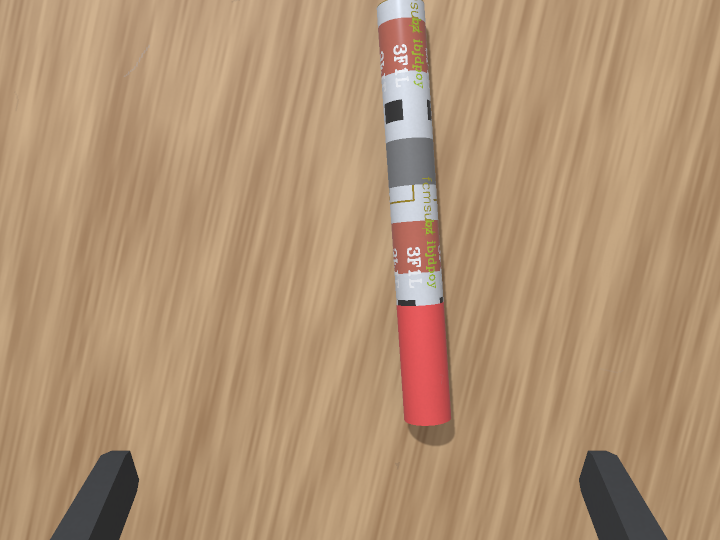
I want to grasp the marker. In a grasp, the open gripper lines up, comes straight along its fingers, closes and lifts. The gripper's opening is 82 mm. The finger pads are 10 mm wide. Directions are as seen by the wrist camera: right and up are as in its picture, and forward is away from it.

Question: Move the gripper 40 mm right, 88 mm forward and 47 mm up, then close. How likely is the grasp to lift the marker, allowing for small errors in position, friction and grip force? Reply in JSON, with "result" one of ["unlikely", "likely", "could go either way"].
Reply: {"result": "could go either way"}

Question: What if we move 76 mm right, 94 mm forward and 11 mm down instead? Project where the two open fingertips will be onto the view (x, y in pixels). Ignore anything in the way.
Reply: (460, 403) and (697, 403)

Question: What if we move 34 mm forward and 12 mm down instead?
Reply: (189, 467) and (529, 467)

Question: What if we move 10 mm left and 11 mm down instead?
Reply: (79, 524) and (528, 524)
